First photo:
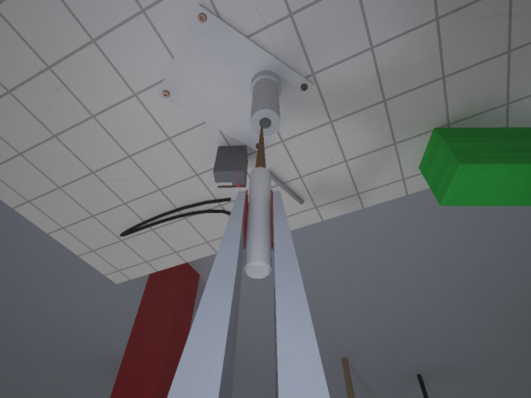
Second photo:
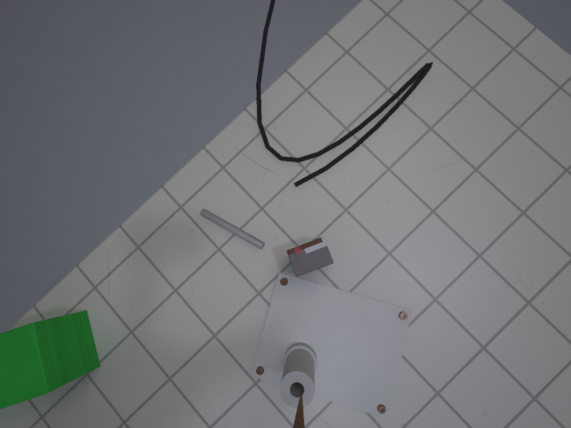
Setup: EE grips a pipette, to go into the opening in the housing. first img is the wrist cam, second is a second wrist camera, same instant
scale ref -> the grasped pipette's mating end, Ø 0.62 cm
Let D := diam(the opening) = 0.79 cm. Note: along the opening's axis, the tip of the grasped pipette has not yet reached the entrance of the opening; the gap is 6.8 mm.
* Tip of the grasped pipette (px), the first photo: (261, 126)
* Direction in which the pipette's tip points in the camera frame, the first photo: [0.01, -0.67, 0.74]
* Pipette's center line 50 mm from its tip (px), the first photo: (260, 176)
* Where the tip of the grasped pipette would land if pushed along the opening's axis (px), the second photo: (301, 390)
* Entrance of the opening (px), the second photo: (297, 389)
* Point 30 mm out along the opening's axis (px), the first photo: (264, 149)
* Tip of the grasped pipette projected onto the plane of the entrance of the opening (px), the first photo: (261, 121)
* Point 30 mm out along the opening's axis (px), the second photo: (294, 414)
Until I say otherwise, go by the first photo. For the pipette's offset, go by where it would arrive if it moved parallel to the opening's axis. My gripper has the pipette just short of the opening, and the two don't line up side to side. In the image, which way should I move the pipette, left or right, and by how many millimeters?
Right, 2.2 mm
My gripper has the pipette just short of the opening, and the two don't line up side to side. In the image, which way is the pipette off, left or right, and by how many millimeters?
Left, 2.2 mm
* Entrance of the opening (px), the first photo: (265, 123)
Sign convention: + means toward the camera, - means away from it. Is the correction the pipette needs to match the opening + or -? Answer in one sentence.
The correction is -.
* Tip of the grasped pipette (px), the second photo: (301, 395)
